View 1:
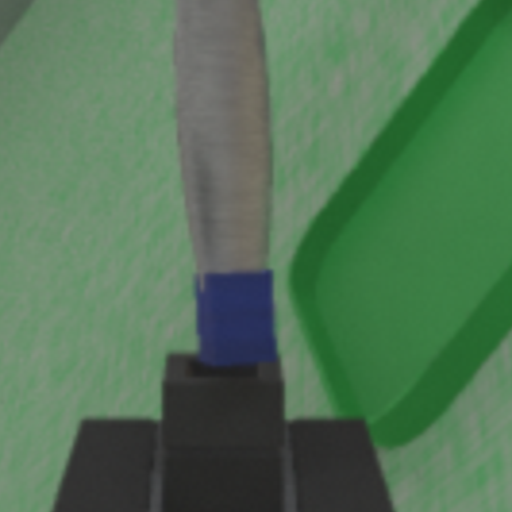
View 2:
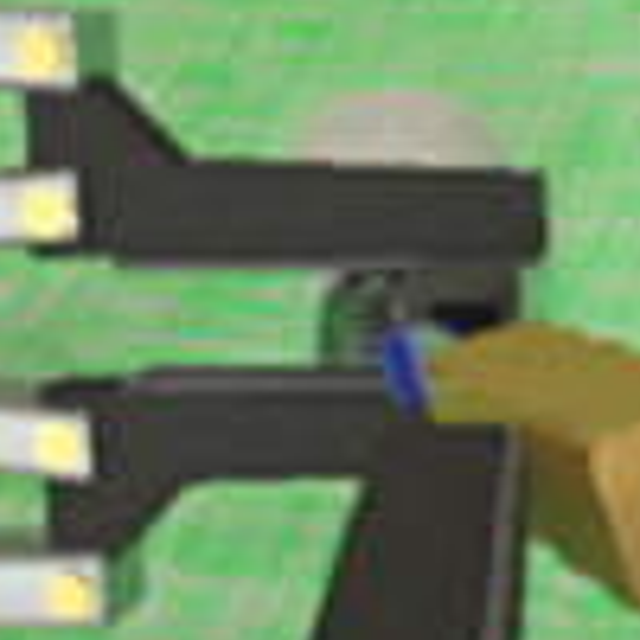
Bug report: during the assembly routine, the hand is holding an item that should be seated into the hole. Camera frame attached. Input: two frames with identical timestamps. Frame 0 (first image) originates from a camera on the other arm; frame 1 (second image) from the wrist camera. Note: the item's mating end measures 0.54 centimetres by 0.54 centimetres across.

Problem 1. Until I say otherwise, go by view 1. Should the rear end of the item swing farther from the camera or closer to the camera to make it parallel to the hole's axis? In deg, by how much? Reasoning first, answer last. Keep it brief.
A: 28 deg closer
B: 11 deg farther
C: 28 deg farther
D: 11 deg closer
If it were straight, the item would be seen about 75° from end-on
It's seen about 86° from end-on
Its rear end leans 86 - 75 = 11° farther from the camera, so its leading end points closer to the camera
Answer: D

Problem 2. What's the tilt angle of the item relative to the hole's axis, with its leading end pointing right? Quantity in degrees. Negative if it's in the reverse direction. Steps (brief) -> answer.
Leading end at [237, 361]
20 mm back along its center line: [224, 130]
If it were straight, that would be at [237, 130]
The difference has a component of 12.9 px left
At about 11.74 px/mm, that's 12.9 / 11.74 = 1.1 mm
Its rear end leans asin(1.1 / 20) = 3° that way, so its leading end points right
Answer: 3

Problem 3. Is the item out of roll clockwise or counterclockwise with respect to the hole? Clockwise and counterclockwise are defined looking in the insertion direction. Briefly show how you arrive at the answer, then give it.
Across its leading end, its midline runs from [207, 364] to [267, 359]
Matched to the hole, that would run from [205, 363] to [269, 359]
So it's rolled about 16° counterclockwise
Answer: counterclockwise

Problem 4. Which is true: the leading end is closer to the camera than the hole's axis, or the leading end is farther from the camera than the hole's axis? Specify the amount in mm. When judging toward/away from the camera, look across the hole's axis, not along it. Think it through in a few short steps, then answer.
Leading end at [237, 361], hole at [223, 367]
Gap along the axis ≈ 1.8 mm
Pushed straight in, it lands at [237, 382]
Its miss has a component of 14.8 px closer to the camera
Scale that way ≈ 2.96 px/mm
Offset = 14.8 / 2.96 = 5.0 mm
Answer: 5.0 mm closer
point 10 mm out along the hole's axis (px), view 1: [223, 258]
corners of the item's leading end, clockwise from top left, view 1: [198, 362], [258, 357], [277, 361], [215, 366]
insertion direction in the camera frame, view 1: [0.00, 1.00, 0.02]
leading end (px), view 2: [409, 357]
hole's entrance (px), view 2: [464, 338]
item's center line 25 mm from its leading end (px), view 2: [464, 385]
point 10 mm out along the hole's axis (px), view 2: [467, 355]
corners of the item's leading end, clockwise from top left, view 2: [370, 338], [427, 318], [447, 375], [390, 395]
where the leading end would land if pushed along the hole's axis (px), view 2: [409, 353]

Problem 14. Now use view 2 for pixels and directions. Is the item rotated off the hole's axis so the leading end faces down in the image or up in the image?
down
